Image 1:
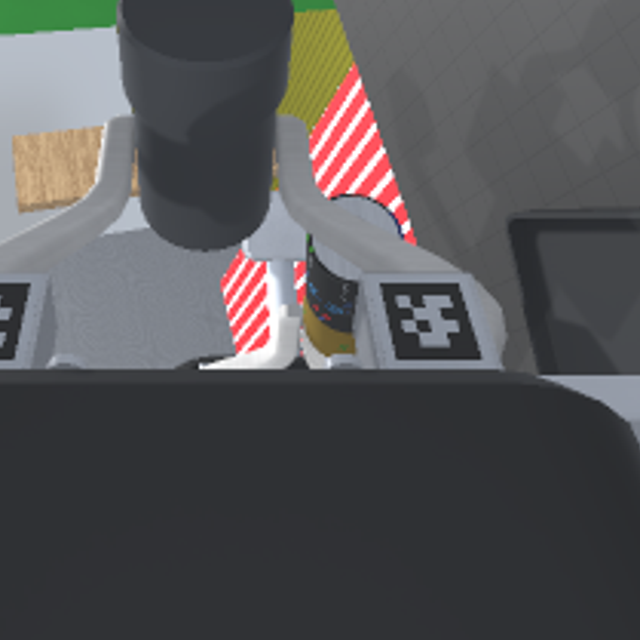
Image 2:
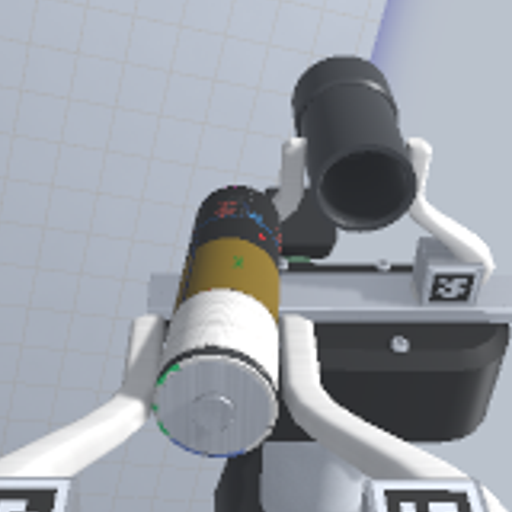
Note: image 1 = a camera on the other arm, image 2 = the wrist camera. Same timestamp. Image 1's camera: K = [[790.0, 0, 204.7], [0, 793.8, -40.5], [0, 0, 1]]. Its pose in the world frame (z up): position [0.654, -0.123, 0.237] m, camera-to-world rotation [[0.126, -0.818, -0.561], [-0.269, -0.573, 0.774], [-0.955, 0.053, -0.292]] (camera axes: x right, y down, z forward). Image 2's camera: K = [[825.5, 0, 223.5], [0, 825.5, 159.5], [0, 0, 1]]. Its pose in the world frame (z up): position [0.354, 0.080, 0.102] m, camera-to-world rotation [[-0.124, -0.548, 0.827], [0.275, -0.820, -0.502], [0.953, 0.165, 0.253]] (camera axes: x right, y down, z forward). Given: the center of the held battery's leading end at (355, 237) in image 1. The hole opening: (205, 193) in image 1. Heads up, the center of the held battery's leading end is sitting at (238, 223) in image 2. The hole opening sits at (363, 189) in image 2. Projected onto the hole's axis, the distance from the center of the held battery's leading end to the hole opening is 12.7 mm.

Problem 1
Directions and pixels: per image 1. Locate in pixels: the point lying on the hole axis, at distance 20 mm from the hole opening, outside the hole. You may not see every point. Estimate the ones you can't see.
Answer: (205, 249)

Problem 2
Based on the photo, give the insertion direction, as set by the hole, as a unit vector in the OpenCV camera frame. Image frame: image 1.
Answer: [0.00, -0.80, -0.59]

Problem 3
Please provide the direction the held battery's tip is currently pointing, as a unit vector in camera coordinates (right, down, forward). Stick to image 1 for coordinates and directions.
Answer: [-0.07, -0.69, -0.72]

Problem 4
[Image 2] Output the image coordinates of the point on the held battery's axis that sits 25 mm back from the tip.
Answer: (231, 274)

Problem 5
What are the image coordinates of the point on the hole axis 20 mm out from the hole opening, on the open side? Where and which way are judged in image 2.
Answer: (376, 236)

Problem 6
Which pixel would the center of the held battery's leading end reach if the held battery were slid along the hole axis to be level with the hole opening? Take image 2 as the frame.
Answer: (237, 195)

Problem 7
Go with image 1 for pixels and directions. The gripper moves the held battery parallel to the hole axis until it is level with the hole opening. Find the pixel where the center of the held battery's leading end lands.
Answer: (362, 200)

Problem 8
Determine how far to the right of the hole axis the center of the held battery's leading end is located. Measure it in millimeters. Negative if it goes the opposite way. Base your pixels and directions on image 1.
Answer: +32.5

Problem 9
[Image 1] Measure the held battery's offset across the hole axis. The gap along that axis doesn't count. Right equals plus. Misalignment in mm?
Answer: 32.5 mm

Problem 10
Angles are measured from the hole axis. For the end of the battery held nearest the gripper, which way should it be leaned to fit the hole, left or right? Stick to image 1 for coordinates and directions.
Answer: left

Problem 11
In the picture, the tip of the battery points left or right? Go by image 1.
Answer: left

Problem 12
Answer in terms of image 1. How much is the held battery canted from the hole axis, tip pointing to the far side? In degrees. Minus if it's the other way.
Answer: -10

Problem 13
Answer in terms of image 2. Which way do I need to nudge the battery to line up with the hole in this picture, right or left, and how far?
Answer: Right, 32.4 mm

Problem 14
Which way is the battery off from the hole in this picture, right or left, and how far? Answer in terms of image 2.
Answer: Left, 32.4 mm

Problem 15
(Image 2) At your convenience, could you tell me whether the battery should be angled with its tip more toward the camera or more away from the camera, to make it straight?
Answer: Toward
